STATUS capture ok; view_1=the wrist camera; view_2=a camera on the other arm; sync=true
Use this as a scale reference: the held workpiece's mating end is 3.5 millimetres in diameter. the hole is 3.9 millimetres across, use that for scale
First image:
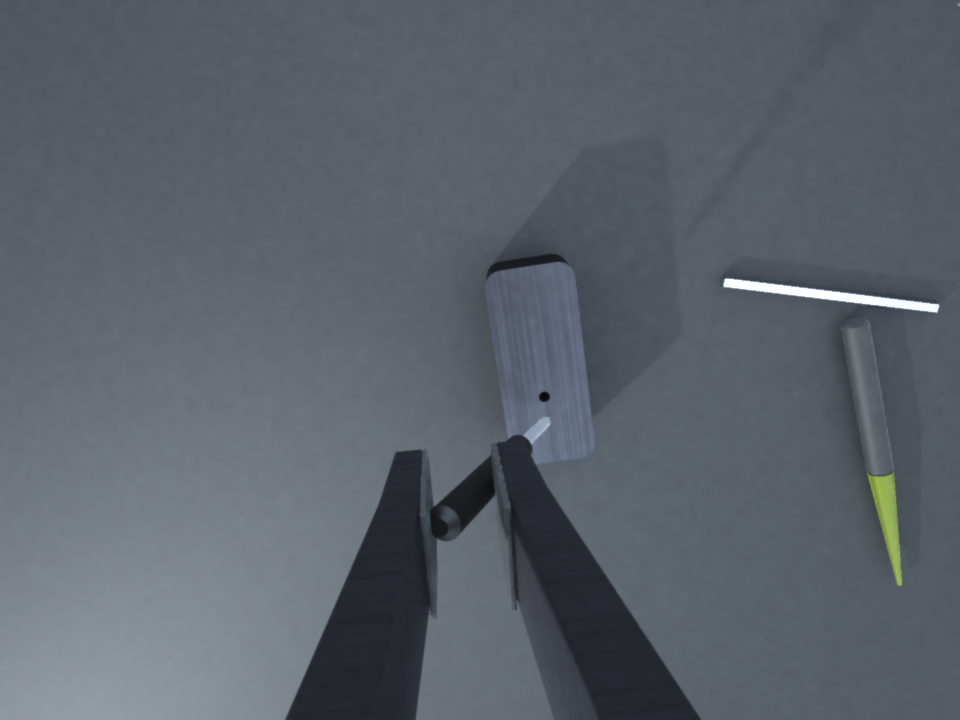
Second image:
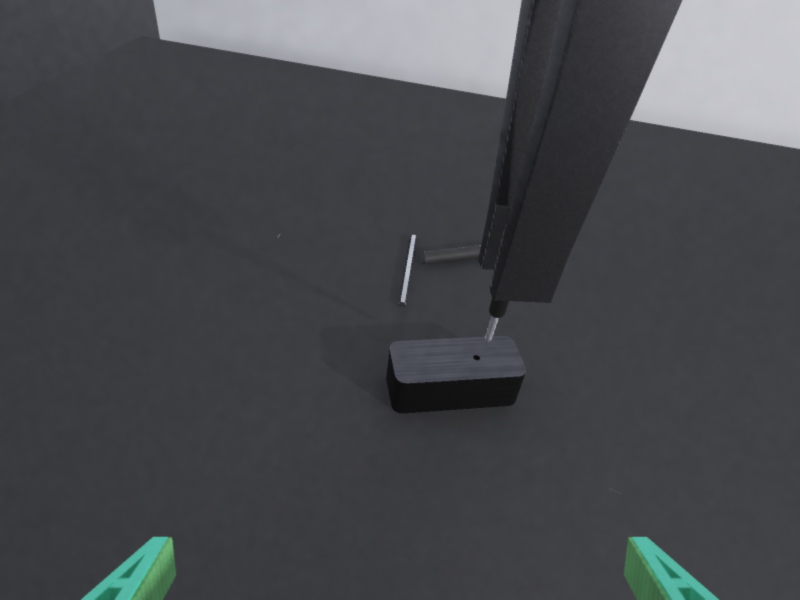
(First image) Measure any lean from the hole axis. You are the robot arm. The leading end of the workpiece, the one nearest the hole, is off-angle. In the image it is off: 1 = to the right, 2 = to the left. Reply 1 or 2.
1
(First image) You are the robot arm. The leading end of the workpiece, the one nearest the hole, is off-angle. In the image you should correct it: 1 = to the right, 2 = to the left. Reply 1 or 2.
2
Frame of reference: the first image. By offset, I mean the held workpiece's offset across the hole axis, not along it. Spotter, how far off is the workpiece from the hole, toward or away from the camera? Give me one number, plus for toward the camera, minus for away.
-3.6 mm
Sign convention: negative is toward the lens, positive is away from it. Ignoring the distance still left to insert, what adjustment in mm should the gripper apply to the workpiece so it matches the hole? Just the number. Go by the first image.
-3.6
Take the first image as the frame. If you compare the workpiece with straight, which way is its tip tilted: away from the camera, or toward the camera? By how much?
Away from the camera, 9 degrees
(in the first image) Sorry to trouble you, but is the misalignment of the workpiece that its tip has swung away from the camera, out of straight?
Yes
